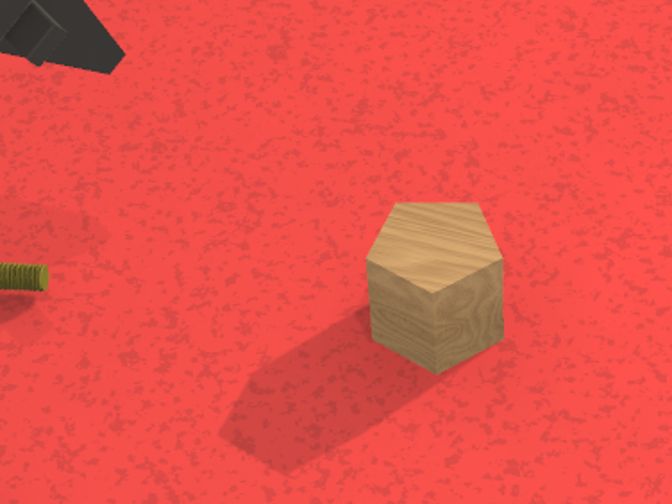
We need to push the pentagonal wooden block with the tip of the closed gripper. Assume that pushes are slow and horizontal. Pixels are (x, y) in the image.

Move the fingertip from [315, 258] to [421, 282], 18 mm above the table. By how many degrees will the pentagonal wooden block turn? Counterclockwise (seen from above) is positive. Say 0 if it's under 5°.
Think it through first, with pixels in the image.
In the image, it goes mostly right.
The center of mass is at [436, 284].
The push's line passes through the center of mass.
Pushing right, through the center of mass, slides it with almost no turn.
Answer: 0
